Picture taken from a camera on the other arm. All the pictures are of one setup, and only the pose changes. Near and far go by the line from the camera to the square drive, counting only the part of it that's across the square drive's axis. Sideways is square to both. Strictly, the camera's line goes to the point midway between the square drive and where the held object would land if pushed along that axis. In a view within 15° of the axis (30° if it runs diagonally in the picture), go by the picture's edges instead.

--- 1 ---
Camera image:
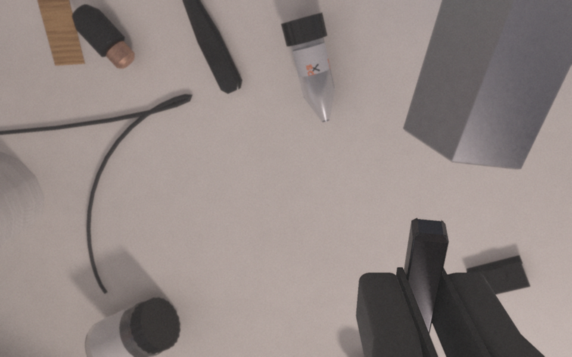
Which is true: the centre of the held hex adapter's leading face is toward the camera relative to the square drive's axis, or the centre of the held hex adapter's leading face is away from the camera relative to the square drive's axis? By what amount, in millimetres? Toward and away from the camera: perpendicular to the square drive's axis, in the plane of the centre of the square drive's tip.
Toward, 22.2 mm

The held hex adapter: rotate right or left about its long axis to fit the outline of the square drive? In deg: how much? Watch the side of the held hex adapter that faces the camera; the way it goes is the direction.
Right, 19°

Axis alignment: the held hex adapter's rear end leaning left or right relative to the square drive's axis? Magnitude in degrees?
Right, 9°

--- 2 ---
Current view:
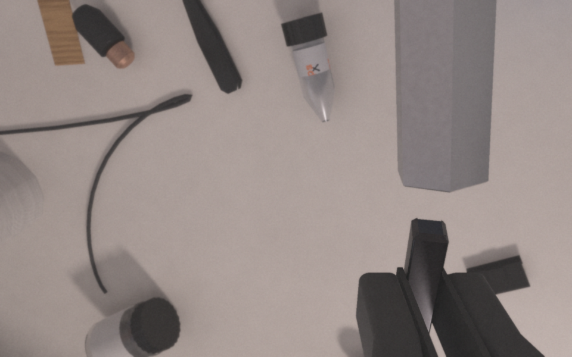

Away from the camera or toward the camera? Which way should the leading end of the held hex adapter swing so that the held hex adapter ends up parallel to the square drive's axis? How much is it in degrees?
Away, 10°

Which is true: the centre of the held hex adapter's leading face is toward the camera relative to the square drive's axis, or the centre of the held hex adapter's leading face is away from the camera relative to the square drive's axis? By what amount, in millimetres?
Toward, 4.5 mm

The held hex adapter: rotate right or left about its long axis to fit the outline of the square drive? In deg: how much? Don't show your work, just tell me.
Left, 4°

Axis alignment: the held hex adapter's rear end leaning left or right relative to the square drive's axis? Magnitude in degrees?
Left, 9°

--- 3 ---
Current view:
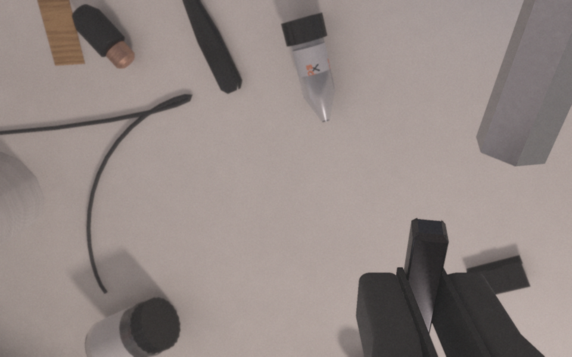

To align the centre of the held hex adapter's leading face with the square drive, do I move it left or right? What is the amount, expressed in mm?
Left, 11.0 mm

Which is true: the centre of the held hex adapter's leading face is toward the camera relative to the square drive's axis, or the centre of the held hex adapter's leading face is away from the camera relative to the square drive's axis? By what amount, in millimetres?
Away, 25.3 mm

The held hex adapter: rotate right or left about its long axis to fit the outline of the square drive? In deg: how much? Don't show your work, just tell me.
Right, 2°

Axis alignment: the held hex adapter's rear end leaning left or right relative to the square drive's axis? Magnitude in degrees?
Right, 6°

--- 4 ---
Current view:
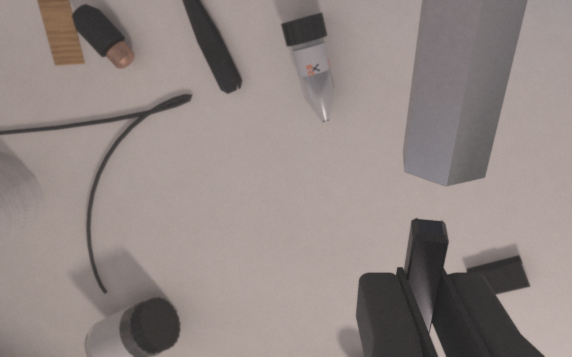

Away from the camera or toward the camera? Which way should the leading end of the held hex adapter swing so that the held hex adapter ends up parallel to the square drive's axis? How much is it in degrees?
0°

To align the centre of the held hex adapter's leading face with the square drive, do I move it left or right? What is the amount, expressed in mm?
0.0 mm

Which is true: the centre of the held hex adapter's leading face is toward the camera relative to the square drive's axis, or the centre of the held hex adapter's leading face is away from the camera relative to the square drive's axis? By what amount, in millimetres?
0.0 mm

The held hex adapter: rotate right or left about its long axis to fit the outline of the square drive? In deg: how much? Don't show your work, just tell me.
0°

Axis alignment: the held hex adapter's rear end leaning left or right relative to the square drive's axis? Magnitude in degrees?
0°

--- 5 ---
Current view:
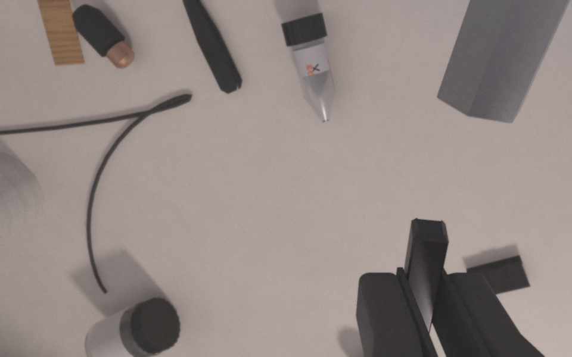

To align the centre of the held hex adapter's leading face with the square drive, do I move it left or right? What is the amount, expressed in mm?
Left, 3.9 mm

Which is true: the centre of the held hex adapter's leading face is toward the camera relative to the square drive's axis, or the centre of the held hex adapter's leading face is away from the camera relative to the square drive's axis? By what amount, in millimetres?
Away, 8.2 mm

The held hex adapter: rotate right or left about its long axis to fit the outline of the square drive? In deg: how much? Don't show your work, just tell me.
Right, 23°

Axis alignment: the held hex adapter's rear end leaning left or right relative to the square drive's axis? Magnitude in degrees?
Right, 9°

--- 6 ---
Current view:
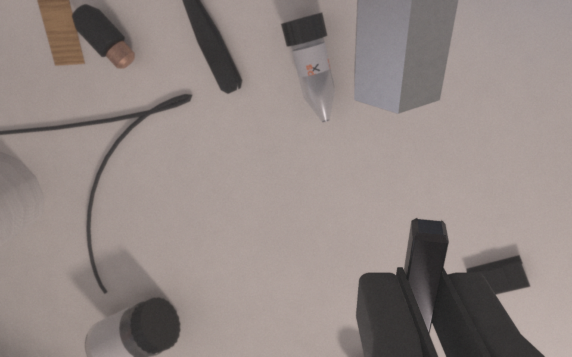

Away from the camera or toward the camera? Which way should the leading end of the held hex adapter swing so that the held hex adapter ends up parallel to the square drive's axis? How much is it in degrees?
Toward, 11°

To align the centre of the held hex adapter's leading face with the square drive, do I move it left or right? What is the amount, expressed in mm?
Right, 9.0 mm

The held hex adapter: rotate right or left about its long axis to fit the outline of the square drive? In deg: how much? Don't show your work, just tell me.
Left, 4°

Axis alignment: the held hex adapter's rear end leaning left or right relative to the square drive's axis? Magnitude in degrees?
Right, 1°

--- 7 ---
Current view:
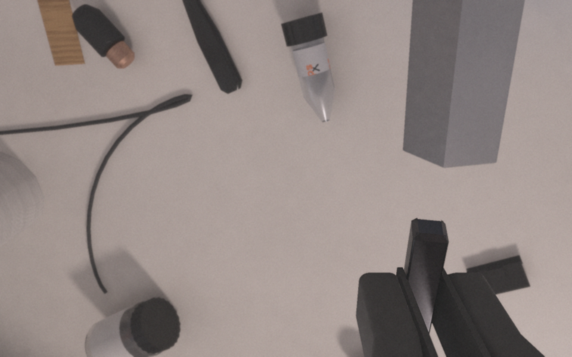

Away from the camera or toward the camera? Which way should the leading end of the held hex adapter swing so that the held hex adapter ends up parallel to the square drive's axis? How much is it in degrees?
Away, 1°

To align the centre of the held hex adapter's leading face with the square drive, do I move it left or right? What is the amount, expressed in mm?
Left, 1.0 mm

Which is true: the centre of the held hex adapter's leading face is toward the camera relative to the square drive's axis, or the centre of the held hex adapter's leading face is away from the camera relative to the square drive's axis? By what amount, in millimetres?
Toward, 7.8 mm

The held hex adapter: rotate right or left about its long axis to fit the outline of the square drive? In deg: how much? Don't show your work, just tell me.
Right, 15°

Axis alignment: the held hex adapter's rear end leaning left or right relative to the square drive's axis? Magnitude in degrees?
Left, 3°

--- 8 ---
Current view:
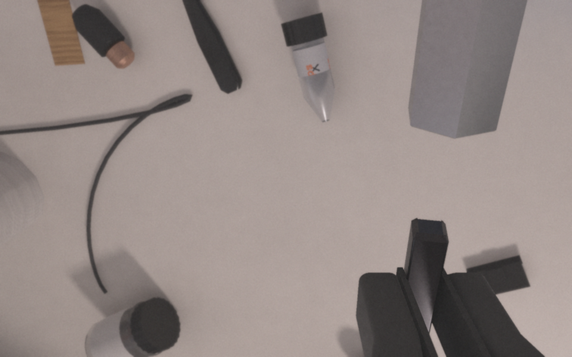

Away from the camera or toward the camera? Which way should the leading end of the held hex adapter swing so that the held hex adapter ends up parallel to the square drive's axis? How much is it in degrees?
0°

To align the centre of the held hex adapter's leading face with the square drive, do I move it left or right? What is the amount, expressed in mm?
0.0 mm

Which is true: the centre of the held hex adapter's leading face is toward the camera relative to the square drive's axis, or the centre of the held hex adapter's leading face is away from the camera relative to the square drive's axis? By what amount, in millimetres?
0.0 mm

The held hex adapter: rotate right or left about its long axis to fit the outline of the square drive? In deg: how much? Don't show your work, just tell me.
0°

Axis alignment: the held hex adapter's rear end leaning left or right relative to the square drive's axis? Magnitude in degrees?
0°
